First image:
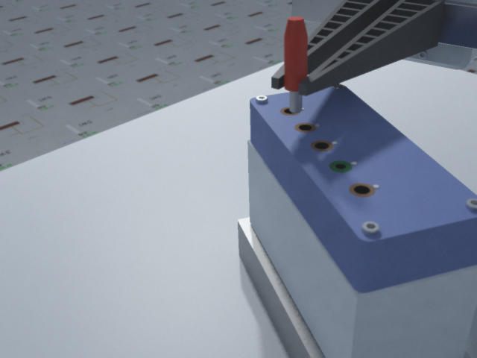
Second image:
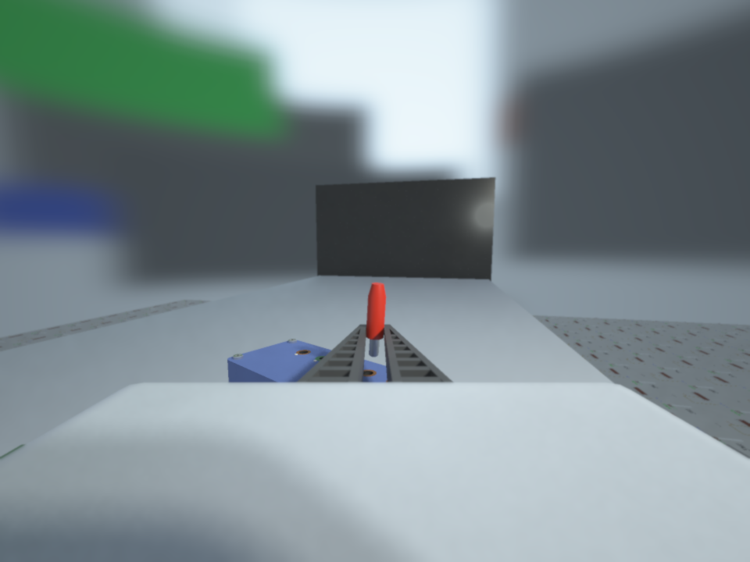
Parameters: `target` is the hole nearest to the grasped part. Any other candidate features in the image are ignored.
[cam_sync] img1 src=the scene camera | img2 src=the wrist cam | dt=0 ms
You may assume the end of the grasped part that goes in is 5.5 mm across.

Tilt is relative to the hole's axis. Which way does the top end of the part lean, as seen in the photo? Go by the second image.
Right

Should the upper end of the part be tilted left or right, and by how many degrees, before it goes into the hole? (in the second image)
Left, 3.2 degrees

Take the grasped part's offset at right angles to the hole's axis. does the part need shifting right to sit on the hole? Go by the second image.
no

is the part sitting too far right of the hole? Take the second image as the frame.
yes

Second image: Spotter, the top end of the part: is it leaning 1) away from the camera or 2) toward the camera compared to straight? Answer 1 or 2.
2

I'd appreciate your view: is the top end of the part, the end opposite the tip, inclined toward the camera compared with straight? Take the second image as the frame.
Yes

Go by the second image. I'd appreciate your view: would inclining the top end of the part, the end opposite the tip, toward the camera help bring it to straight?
No

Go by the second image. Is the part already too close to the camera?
No

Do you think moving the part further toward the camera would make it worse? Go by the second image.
No

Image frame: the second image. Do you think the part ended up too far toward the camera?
No
